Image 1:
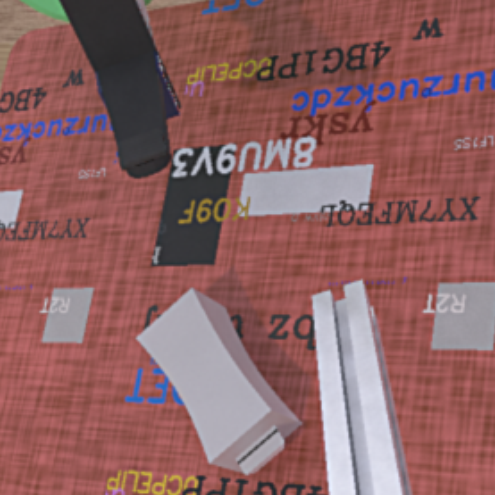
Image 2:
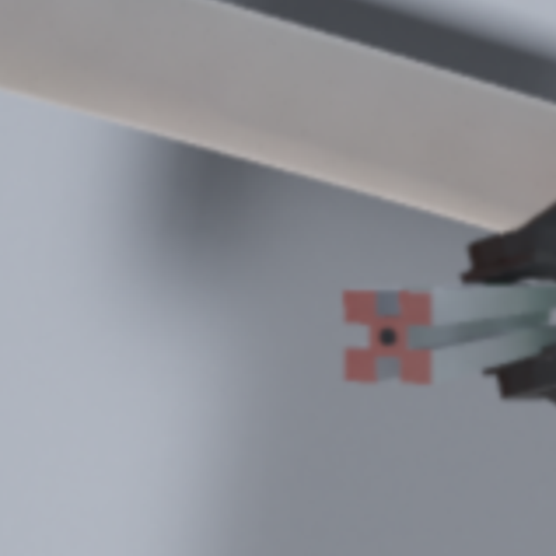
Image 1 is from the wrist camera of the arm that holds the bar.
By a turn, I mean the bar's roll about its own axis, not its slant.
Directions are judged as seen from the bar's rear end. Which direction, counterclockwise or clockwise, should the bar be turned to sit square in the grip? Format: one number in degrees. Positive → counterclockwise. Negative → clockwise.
-15
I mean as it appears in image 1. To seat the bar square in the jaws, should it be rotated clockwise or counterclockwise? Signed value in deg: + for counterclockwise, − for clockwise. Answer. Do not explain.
-15
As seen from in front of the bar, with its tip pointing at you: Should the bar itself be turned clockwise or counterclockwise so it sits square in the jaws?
Counterclockwise
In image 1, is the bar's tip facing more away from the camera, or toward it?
Away
